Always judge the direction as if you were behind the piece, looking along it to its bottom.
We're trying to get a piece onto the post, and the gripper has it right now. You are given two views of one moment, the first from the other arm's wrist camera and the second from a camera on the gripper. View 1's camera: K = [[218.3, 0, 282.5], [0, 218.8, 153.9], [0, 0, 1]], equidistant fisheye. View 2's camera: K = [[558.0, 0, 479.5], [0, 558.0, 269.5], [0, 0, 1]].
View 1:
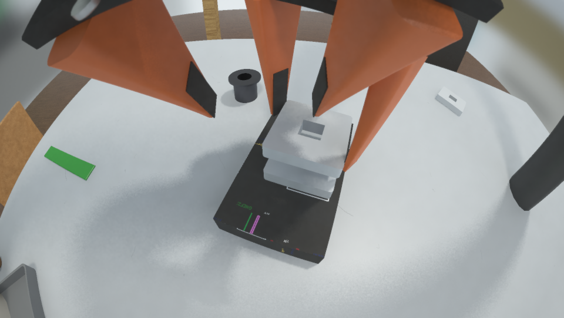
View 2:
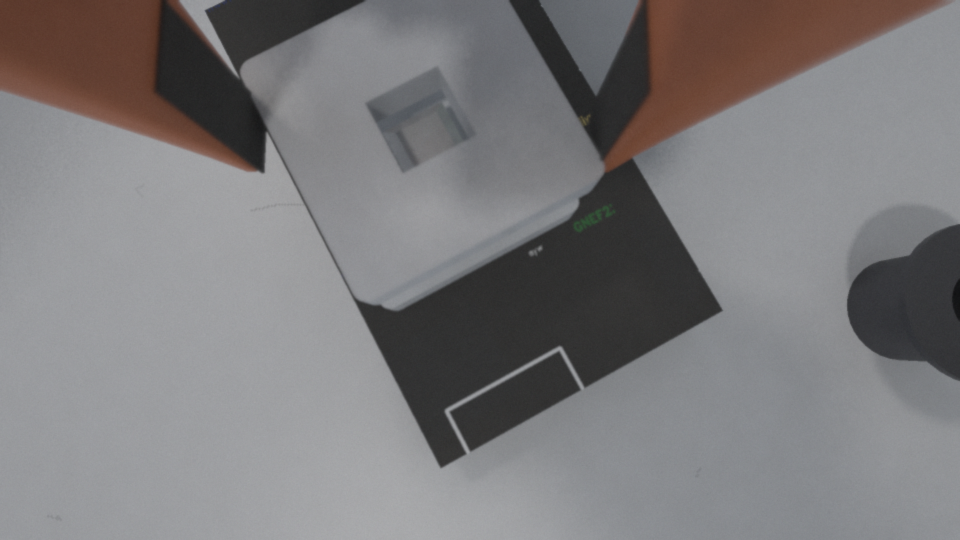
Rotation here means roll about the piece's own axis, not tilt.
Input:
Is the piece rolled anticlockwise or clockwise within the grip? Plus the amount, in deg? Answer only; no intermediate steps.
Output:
28° anticlockwise
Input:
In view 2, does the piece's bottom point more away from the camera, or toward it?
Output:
Away
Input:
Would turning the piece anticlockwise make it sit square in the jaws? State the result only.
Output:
No
